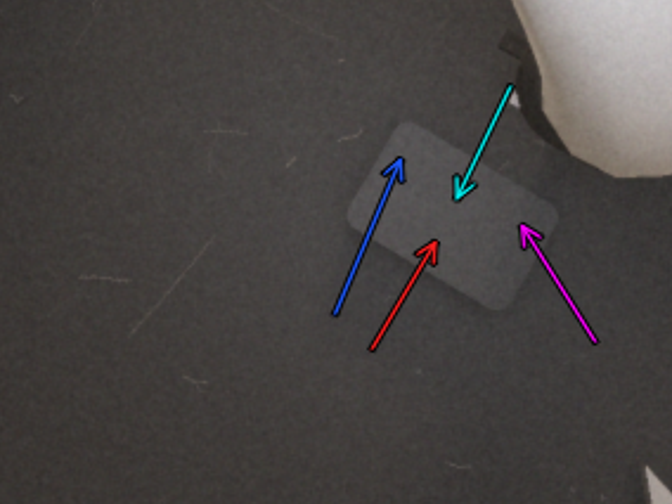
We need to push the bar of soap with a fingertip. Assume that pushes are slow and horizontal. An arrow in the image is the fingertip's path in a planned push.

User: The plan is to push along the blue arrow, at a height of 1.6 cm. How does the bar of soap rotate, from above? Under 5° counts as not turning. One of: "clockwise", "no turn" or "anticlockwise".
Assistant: clockwise
